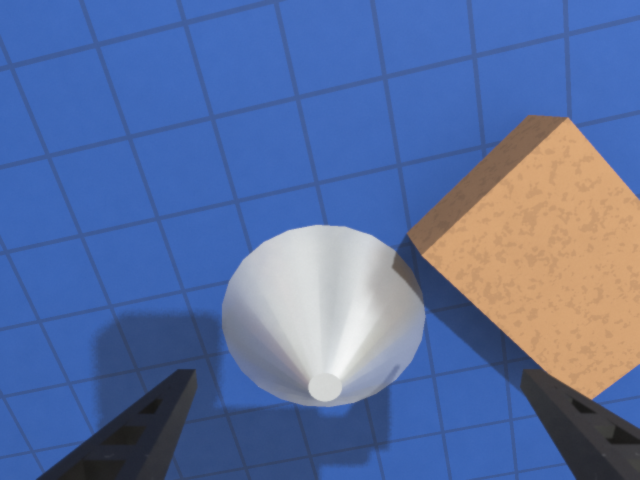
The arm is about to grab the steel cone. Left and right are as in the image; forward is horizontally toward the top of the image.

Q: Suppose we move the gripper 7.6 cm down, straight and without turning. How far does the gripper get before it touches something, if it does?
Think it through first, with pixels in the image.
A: Path of the gripper's tip: (359, 378) to (341, 261)
Height above the table: 7.1 cm to -0.6 cm
After 4.6 cm, a finger hits the box at (469, 286).
Answer: About 4.6 cm
